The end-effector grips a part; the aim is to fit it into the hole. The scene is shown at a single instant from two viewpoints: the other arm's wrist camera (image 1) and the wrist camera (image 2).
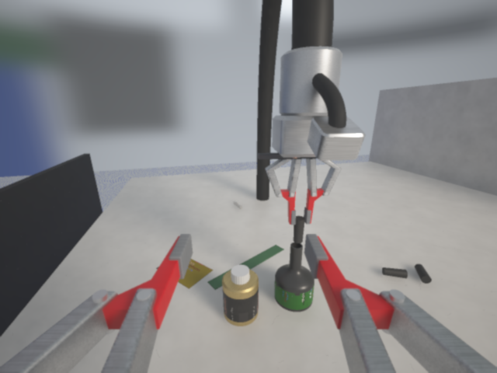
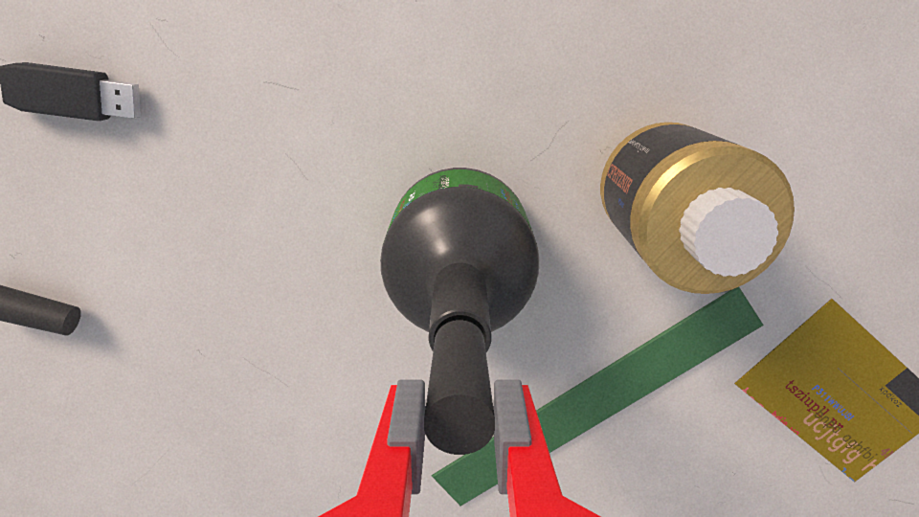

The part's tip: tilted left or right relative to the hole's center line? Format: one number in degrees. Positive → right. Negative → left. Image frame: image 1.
0
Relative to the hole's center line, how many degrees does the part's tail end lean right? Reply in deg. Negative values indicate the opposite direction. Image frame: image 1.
0
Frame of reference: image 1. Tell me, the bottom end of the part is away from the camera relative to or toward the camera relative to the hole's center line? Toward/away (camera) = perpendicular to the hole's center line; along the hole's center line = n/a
toward
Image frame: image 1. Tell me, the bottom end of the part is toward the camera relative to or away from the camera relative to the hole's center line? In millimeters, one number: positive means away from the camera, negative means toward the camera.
-3.8
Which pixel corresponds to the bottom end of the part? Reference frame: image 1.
[297, 240]
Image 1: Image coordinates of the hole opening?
[296, 245]
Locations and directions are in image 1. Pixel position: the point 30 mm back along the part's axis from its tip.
[299, 220]
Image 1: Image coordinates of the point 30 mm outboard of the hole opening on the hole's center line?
[297, 225]
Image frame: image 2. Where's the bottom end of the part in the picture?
[459, 342]
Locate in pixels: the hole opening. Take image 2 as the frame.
[460, 338]
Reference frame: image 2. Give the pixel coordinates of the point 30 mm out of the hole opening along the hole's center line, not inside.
[460, 404]
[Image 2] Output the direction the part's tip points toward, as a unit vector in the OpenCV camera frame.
[0.00, -0.35, 0.94]
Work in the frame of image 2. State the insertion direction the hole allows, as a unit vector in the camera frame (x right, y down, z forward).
[0.00, -0.35, 0.94]
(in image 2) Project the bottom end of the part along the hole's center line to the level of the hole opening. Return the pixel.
[459, 325]
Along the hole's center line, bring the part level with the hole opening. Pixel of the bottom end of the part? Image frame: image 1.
[297, 246]
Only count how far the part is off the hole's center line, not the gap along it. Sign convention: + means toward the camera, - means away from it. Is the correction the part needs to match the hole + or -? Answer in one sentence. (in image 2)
The correction is -.
